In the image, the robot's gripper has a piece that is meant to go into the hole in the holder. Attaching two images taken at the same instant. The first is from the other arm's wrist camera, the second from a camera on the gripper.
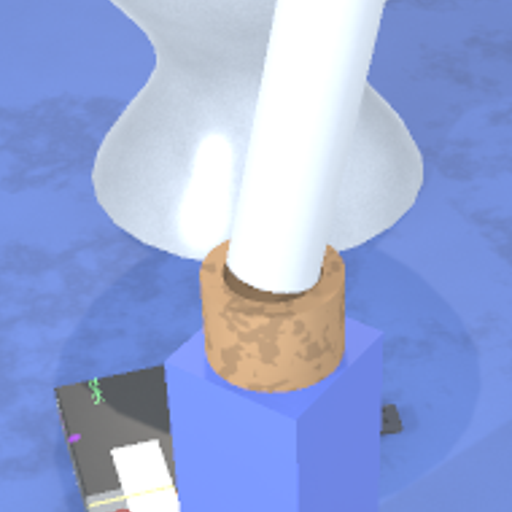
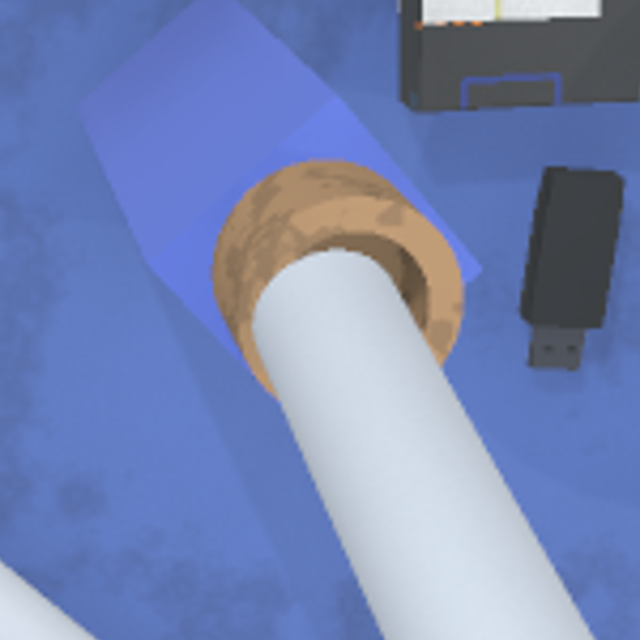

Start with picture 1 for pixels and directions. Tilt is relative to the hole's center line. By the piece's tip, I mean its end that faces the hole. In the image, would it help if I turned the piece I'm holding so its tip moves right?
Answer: Yes

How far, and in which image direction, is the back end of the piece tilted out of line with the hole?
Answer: 12° to the right

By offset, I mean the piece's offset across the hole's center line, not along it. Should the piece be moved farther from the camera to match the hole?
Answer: Yes

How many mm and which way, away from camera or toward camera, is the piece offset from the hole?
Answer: 3.4 mm toward the camera.

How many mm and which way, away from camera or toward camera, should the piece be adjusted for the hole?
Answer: 3.4 mm away from the camera.

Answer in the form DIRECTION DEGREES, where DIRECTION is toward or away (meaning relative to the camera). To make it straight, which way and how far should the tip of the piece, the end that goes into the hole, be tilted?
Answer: away 6

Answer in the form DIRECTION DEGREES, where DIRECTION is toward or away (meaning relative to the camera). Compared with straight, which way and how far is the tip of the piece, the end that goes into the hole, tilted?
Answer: toward 6

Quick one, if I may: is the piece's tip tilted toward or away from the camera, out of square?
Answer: Toward
